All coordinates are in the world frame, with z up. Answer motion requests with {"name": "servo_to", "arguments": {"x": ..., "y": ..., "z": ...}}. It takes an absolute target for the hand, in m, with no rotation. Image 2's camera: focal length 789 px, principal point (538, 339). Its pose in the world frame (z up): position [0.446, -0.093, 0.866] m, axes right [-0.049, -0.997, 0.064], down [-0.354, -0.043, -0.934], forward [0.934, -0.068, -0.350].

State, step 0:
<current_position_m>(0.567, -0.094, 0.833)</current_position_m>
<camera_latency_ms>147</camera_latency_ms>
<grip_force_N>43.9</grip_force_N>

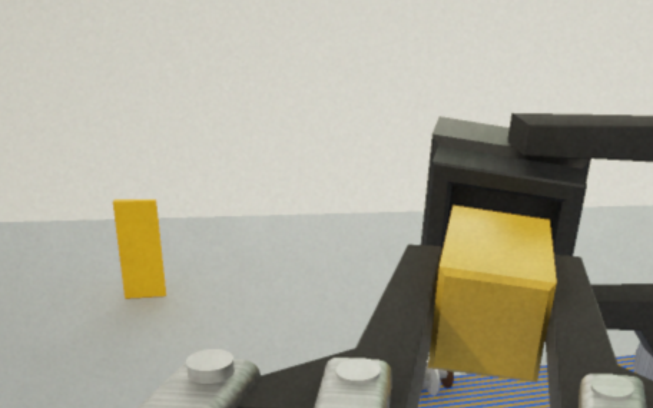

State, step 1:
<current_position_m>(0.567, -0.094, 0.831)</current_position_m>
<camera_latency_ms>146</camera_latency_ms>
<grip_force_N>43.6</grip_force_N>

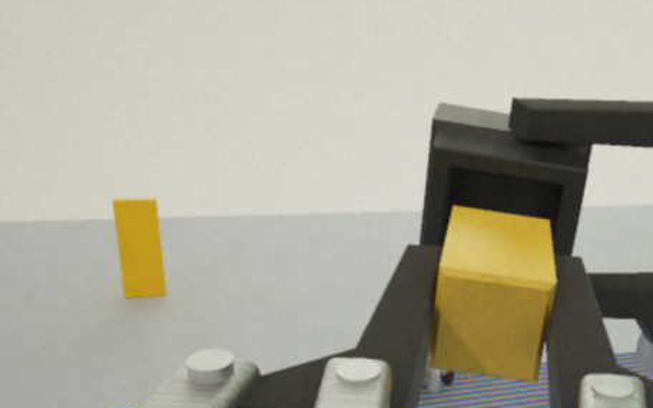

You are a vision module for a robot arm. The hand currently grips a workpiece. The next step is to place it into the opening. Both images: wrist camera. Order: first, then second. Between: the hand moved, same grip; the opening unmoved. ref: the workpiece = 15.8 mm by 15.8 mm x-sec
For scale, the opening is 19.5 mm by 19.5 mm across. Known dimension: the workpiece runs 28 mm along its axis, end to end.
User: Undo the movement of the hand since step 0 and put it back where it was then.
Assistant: {"name": "servo_to", "arguments": {"x": 0.567, "y": -0.094, "z": 0.833}}

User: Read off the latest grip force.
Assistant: 43.6 N
